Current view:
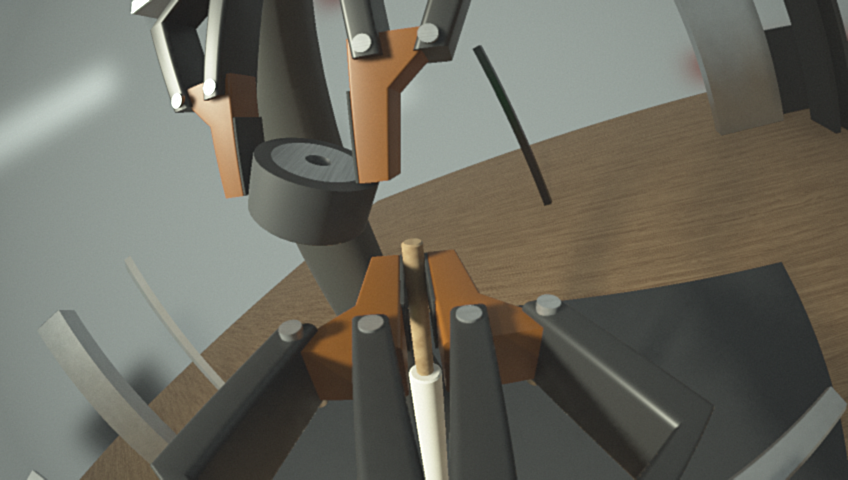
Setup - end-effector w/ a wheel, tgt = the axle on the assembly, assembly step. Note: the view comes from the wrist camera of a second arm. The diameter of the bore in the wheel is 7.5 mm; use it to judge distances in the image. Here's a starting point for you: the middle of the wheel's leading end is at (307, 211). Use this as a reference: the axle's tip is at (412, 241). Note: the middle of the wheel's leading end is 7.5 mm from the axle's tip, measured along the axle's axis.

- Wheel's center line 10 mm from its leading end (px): (314, 180)
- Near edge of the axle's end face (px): (414, 244)
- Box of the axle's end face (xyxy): [403, 238, 421, 244]
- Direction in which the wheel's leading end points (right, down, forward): [-0.34, 0.81, 0.48]
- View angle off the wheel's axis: 60.5°
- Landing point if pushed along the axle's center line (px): (312, 235)
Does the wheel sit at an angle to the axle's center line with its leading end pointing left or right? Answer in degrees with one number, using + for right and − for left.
-21.0
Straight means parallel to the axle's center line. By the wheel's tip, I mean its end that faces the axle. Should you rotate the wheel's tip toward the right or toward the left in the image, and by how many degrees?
Toward the right, 21.0°
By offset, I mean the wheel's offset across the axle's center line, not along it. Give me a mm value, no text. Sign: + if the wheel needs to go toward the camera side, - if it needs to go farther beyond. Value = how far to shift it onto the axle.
17.9
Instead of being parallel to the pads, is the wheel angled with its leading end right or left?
Left
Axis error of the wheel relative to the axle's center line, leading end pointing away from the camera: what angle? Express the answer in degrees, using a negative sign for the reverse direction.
15.3
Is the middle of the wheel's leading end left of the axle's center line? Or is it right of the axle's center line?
Left
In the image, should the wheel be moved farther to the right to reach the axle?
Yes
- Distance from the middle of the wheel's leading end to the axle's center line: 32.1 mm
